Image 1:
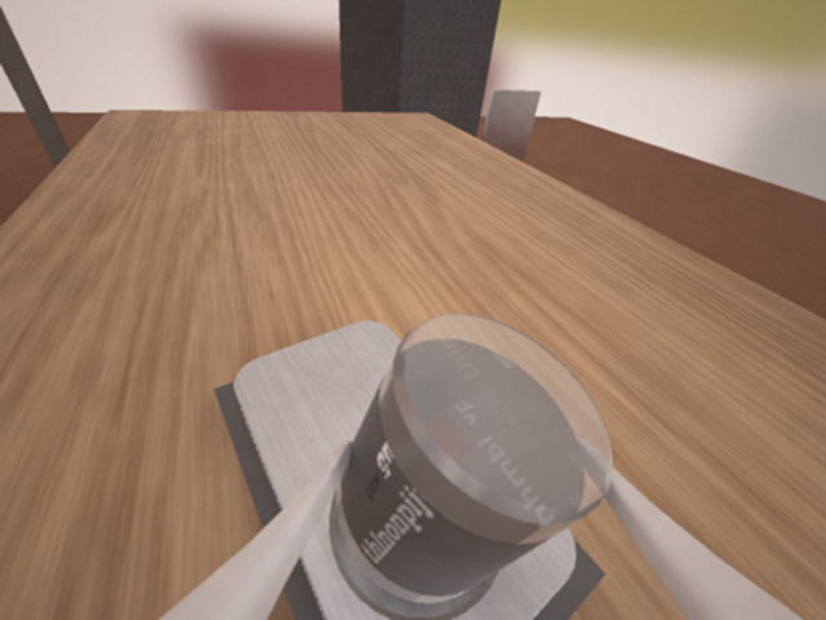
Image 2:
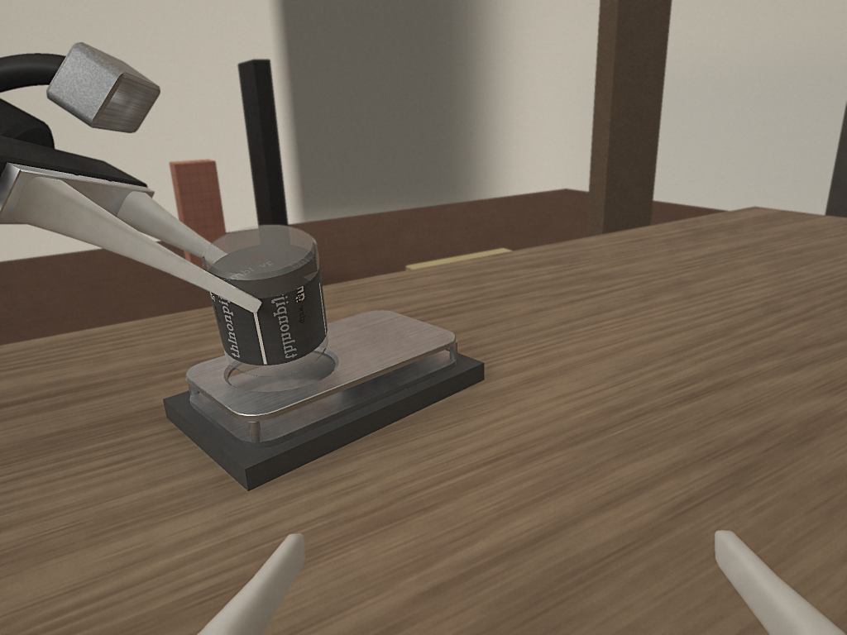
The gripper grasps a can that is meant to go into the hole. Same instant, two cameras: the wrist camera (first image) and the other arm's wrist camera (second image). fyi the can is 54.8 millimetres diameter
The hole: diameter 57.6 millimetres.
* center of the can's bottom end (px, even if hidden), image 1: [417, 499]
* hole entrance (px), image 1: [418, 511]
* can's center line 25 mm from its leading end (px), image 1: [447, 463]
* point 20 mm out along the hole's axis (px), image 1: [424, 483]
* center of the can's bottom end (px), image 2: [278, 346]
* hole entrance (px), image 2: [282, 366]
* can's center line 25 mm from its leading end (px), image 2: [271, 308]
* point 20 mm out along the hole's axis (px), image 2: [278, 332]
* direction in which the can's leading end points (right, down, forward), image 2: [0.01, 0.82, 0.57]
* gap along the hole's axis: 0.0112 m
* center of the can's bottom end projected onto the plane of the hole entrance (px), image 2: [280, 365]
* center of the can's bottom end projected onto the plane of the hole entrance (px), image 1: [414, 514]

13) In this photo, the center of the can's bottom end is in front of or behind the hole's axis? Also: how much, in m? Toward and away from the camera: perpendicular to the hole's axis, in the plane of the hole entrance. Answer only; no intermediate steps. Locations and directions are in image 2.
0.0015 m behind

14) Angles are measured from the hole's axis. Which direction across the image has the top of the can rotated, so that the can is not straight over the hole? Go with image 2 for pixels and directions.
Left

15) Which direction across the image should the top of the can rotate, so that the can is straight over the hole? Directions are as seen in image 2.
Right

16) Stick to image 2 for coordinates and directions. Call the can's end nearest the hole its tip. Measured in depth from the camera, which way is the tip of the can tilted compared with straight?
Away from the camera

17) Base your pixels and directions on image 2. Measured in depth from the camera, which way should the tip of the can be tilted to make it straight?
Toward the camera
